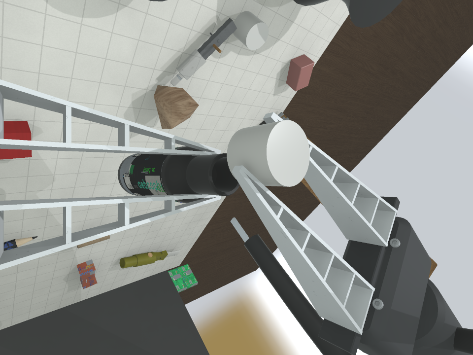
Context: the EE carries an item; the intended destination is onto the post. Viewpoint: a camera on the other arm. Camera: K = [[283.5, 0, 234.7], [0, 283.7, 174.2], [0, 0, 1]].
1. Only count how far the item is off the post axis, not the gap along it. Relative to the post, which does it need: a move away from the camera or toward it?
toward
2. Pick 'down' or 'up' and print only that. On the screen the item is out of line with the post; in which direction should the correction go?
down
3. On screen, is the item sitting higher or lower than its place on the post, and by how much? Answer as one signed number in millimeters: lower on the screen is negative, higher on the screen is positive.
+7.1 mm
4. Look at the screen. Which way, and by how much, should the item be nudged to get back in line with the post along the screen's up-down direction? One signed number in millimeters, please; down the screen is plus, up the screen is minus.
+7.1 mm
